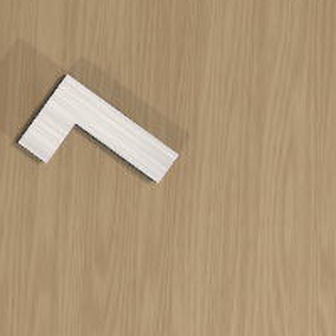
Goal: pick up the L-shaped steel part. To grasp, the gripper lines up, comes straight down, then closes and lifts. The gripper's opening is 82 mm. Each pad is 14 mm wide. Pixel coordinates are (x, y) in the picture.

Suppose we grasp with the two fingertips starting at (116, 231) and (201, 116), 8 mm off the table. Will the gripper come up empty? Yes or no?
No
